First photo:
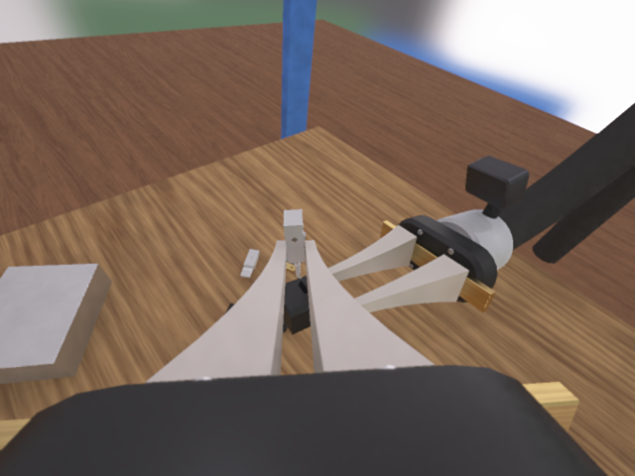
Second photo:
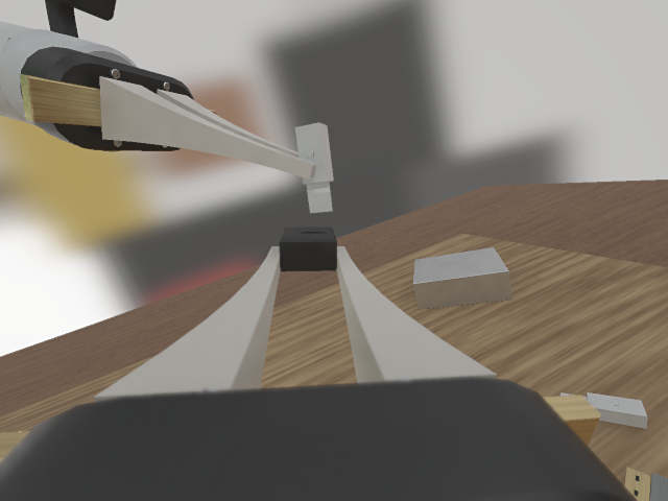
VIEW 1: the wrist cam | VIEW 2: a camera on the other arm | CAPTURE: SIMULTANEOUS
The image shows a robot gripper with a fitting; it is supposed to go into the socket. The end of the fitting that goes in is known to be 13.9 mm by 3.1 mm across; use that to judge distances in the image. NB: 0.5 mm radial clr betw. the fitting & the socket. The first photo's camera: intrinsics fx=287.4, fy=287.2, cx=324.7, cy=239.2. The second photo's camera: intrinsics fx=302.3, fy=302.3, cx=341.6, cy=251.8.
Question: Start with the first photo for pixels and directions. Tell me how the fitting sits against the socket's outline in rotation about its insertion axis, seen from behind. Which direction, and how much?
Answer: Clockwise, 25 degrees
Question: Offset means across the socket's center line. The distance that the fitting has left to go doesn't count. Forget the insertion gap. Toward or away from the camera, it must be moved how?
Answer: Toward the camera
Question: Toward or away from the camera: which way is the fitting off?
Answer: Away from the camera
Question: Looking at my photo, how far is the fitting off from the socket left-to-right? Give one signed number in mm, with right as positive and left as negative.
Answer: -2.9 mm
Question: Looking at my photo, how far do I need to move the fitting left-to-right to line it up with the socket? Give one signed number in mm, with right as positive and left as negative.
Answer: +2.9 mm
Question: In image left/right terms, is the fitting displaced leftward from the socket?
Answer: Yes
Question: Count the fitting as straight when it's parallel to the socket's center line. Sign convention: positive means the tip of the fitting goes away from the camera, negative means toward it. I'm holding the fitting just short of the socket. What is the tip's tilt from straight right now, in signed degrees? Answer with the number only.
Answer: 9
